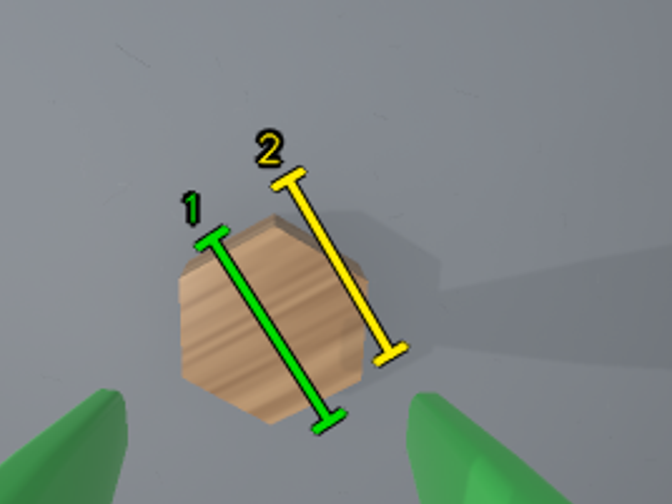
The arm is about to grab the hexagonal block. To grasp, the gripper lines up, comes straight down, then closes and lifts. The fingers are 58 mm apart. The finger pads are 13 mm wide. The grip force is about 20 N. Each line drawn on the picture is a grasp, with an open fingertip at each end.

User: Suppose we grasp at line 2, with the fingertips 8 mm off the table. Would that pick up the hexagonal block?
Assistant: No.
